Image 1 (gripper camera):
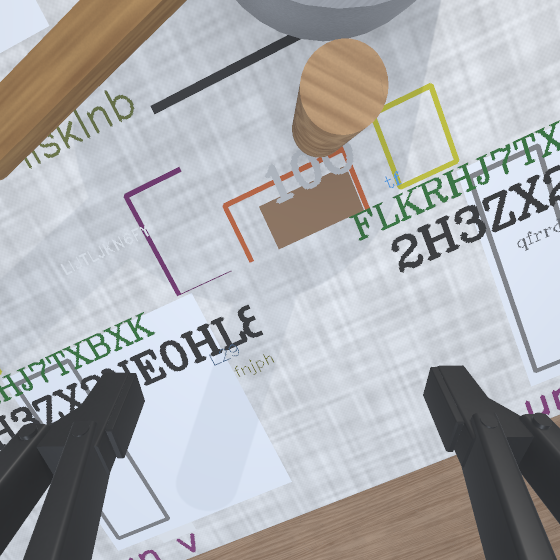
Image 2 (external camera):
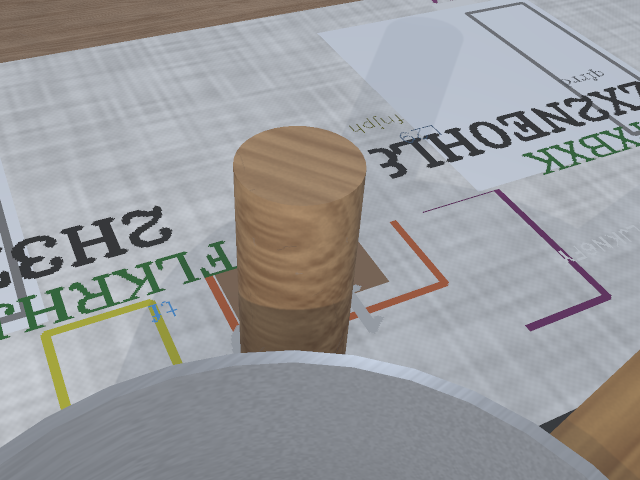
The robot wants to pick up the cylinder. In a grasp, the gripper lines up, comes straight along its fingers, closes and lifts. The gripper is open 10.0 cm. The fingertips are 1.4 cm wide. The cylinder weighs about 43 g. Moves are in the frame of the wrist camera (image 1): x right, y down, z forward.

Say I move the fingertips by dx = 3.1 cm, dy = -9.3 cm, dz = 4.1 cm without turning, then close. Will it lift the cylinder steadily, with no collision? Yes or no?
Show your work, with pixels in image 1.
Open fingertips: (240, 160) and (458, 155)
Their height above the table: 5.6 cm
Way in: clear.
The fingers overlap it by 0.3 cm from their tips.
They only catch its edge, so the first finger pushes it aside.
Answer: No

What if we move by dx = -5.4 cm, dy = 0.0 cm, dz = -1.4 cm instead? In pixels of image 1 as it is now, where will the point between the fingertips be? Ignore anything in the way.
(111, 395)

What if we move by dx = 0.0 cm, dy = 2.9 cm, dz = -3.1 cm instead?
(284, 522)

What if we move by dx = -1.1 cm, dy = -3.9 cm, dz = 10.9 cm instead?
(265, 275)

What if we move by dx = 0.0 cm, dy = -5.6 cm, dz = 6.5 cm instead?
(282, 243)
